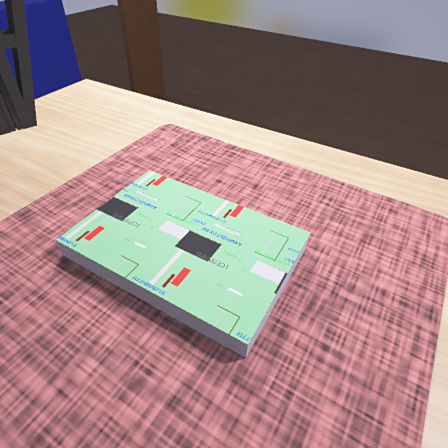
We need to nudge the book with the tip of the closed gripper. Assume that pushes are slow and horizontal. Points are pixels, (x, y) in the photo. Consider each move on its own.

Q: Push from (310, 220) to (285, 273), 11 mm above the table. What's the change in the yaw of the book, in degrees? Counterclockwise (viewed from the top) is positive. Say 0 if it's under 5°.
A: -22

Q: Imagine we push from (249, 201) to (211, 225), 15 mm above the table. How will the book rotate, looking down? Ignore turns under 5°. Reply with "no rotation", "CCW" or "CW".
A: no rotation

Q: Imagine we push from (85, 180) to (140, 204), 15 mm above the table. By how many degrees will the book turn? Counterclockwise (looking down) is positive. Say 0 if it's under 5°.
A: 0

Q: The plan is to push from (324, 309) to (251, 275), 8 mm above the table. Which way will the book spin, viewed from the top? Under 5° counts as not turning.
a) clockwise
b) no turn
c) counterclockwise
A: b

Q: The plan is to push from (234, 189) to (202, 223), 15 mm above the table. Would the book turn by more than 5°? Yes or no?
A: No

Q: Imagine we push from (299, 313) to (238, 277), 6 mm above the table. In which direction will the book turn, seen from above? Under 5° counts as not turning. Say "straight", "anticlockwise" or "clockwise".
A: straight
